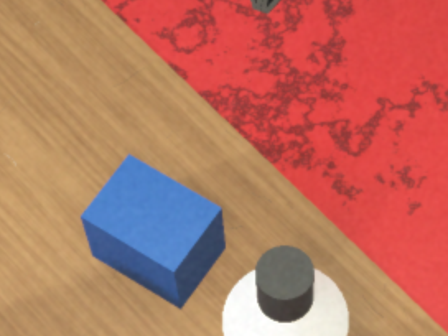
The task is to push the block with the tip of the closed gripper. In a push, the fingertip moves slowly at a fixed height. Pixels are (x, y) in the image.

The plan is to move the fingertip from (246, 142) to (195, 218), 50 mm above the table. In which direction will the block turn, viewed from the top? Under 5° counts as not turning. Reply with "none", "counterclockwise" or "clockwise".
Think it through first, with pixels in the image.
In the image, it goes mostly down.
The center of mass is at (155, 232). Projected to the push's height, it's at (151, 215).
The push's line passes right of the center of mass.
Pushing down, right of the center of mass, turns it clockwise.
Answer: clockwise
